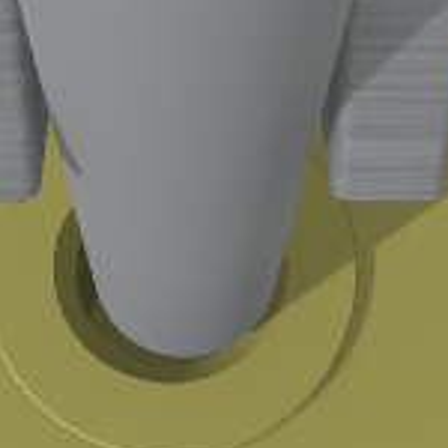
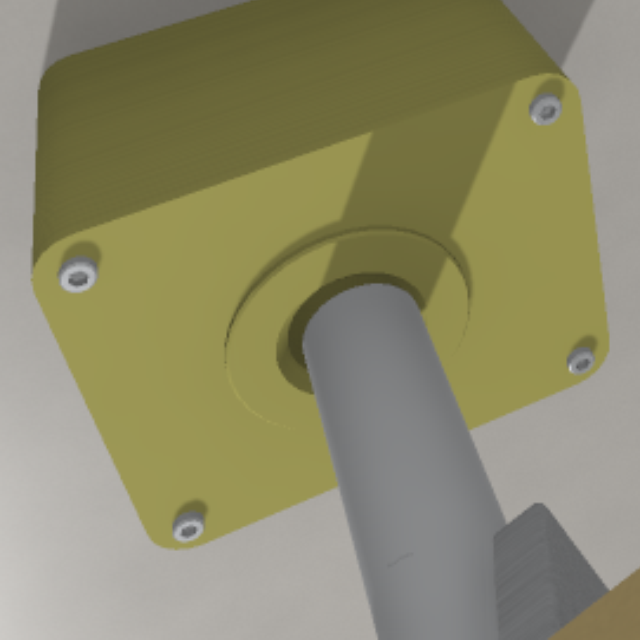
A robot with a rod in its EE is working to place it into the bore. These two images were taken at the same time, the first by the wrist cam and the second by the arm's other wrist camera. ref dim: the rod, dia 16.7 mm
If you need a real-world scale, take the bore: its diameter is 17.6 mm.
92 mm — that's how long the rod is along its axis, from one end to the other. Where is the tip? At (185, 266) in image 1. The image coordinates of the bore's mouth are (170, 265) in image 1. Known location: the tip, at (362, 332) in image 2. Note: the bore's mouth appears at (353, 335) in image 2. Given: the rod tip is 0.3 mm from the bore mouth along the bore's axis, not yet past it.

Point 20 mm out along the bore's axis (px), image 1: (172, 205)
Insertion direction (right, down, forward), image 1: [-0.02, 0.32, 0.95]
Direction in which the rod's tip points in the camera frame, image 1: [0.00, 0.32, 0.95]
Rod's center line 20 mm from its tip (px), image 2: (402, 451)
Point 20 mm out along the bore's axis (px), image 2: (394, 454)
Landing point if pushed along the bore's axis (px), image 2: (361, 330)
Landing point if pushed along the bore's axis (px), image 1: (185, 267)

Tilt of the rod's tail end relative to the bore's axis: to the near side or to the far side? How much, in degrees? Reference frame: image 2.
0°

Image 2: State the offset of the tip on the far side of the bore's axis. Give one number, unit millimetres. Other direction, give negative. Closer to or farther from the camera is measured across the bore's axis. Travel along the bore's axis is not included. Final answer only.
-0.3

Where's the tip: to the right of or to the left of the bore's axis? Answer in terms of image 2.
Right

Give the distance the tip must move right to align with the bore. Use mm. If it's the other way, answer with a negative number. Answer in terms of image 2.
-1.3

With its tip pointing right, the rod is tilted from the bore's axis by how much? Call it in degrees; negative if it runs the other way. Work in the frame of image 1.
+1
